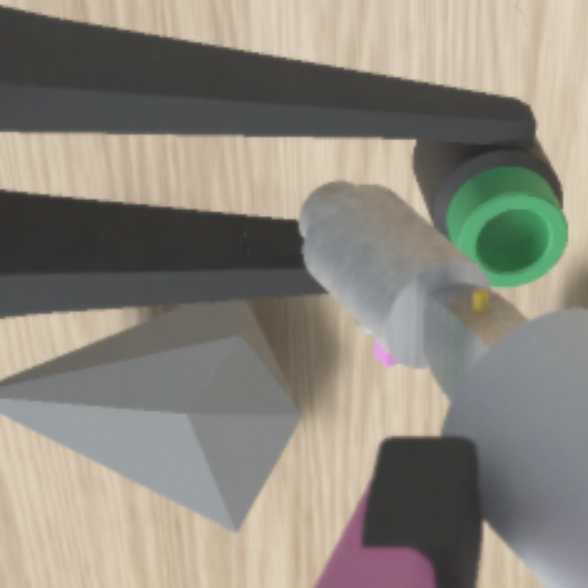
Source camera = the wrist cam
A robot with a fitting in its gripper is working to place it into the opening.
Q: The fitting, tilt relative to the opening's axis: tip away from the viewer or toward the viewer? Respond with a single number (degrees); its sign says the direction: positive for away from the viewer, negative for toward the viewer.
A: -6
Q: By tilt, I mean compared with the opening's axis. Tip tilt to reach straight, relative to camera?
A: 6° away from the camera.
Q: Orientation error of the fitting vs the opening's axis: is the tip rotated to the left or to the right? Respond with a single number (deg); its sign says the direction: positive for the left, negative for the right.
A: 19
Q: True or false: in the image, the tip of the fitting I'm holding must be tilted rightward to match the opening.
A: True
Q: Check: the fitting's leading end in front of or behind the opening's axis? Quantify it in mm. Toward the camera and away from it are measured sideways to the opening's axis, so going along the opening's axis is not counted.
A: In front, 20 mm
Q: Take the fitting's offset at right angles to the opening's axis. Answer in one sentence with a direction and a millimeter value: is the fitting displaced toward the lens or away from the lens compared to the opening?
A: It is displaced 20 mm toward the lens.
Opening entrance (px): [514, 242]
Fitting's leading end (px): [330, 212]
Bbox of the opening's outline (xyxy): [478, 210, 550, 273]
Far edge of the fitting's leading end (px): [340, 237]
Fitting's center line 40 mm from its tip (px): [531, 401]
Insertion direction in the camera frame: [-0.31, -0.54, 0.78]
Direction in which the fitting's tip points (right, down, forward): [-0.62, -0.47, 0.63]
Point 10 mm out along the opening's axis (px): [534, 286]
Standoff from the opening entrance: 9 mm
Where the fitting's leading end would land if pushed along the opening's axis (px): [318, 170]
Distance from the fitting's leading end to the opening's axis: 27 mm
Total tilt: 20°
